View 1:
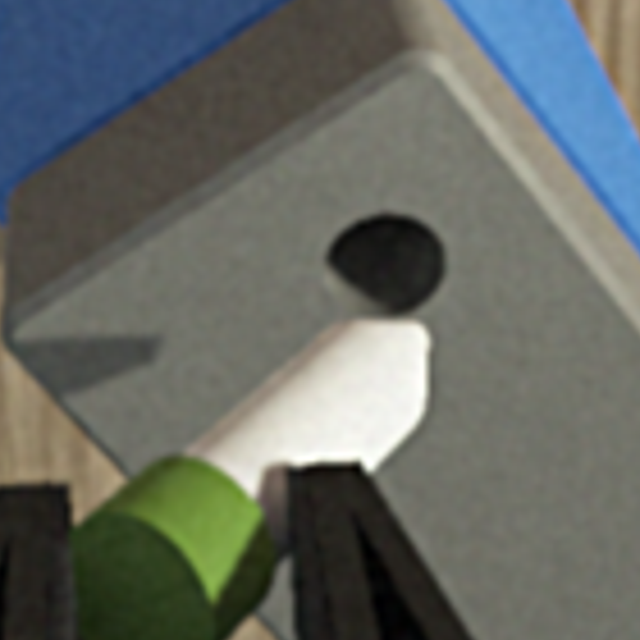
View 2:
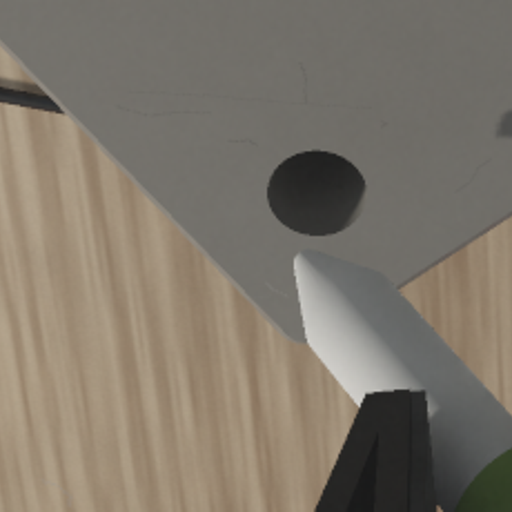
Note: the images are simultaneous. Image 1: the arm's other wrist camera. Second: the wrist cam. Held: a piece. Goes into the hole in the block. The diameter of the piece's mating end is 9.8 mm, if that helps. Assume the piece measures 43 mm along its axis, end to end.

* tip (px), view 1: (413, 336)
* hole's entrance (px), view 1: (385, 266)
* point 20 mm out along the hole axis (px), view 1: (423, 412)
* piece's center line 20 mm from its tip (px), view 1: (300, 442)
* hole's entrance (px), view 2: (317, 193)
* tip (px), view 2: (304, 258)
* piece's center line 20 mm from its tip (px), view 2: (412, 386)
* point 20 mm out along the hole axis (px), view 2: (303, 308)
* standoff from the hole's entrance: 11.0 mm
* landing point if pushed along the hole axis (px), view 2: (311, 198)
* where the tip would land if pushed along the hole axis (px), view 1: (392, 260)
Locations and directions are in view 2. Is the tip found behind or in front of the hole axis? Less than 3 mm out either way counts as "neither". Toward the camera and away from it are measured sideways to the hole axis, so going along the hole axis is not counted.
neither
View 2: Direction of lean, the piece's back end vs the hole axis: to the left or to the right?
right
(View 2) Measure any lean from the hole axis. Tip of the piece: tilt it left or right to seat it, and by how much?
Right by 34.6°
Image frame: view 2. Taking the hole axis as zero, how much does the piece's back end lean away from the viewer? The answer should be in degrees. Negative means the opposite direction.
3.9
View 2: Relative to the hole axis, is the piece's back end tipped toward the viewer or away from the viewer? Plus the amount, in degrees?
3.9 deg away
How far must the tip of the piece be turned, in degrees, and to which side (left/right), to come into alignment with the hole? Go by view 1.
30.0 degrees, left
